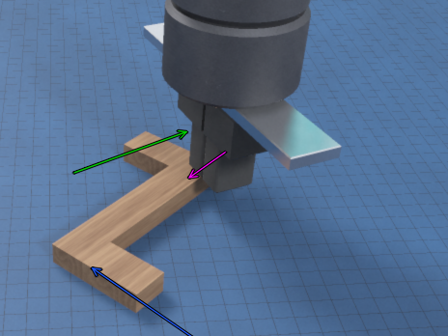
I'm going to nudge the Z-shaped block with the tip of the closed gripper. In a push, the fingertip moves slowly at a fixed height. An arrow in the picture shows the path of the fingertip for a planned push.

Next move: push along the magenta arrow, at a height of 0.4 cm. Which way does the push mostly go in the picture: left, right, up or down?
left

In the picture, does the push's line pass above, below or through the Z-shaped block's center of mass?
Through it

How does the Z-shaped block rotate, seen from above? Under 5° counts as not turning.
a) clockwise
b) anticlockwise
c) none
c
